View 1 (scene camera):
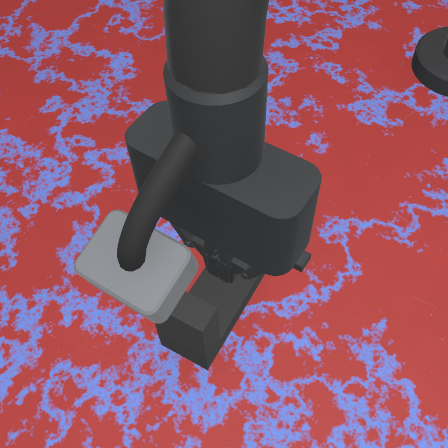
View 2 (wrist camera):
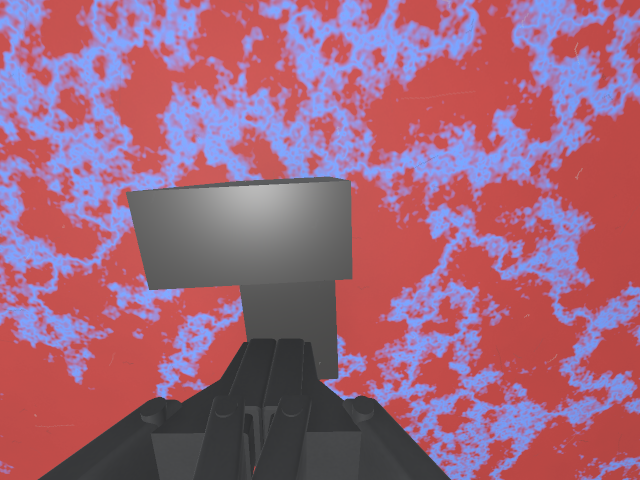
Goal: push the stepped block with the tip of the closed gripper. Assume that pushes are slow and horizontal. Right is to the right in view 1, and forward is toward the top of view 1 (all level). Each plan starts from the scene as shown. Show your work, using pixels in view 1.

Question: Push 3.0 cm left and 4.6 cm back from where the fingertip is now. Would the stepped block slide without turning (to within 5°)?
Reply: Center of mass: [204, 310]
Path: [224, 268] to [177, 331]
The line of the push goes through the center of mass.
That leaves almost no lever to turn it.
Answer: Yes.

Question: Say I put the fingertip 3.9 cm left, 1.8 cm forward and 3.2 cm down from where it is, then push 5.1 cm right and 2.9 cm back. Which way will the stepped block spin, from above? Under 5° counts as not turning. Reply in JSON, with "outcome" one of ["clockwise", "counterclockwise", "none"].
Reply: Center of mass: [204, 310]
Path: [174, 269] to [243, 304]
Looking along the push, its line passes 2.3 cm left of the center of mass.
Pushing on the left turns it clockwise.
Answer: {"outcome": "clockwise"}

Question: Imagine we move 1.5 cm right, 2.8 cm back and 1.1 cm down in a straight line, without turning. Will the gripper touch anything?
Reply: Path of the gripper's tip: [224, 268] to [247, 312]
Height above the table: 4.0 cm to 2.9 cm
Nothing is in the way.
Answer: No
